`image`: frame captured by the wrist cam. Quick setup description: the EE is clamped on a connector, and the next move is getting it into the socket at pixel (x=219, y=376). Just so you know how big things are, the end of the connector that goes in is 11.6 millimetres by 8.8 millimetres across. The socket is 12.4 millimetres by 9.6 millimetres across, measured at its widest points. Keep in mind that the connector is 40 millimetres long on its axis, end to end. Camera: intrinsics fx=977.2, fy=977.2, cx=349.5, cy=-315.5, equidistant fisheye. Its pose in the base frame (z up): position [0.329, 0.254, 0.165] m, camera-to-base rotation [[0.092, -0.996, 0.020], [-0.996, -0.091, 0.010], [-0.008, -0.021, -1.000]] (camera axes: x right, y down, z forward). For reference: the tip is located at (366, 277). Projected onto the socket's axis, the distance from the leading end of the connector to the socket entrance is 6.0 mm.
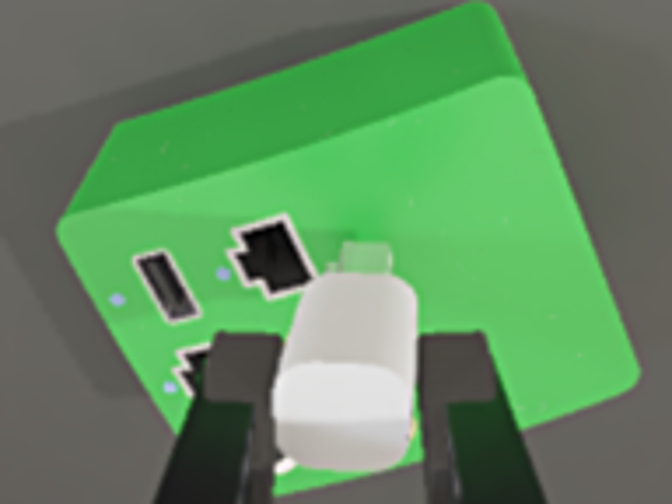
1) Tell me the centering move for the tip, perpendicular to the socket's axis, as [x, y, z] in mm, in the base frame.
[-27.1, 20.8, 0.0]

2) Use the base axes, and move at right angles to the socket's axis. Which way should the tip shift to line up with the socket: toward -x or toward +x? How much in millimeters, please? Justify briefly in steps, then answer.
Move to the right ≈ -20.3 mm, along [-0.02, -1.00, 0.00]
Move away from the viewer ≈ 27.4 mm, along [-1.00, 0.02, 0.00]
x: -20.3 × -0.02 + 27.4 × -1.0 = -27.0 mm
=> -x, 27.0 mm

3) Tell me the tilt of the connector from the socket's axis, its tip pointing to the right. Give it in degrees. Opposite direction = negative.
5

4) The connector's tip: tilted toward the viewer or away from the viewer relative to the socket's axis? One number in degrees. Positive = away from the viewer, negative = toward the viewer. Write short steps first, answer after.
If it were straight, the connector would be seen about 34° from end-on
It's seen about 24° from end-on
Its tail end leans 34 - 24 = 10° toward the viewer, so its tip points away from the viewer
=> 10

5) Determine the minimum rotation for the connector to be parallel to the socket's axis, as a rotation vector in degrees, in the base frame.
[5, -9, 0]

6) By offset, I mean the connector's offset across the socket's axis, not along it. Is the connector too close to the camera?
Yes.

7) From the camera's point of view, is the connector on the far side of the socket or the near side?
The near side

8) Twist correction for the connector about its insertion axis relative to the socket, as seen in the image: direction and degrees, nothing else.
counterclockwise 22°

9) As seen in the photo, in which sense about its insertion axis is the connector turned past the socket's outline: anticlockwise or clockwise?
clockwise

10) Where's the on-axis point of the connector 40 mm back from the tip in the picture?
(341, 418)

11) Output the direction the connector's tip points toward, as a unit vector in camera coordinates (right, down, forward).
[0.08, 0.19, 0.98]

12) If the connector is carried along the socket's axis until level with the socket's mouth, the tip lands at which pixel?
(366, 256)

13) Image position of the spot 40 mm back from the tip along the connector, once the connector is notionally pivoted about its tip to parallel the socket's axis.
(369, 464)

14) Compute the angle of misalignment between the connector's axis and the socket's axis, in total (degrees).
11°
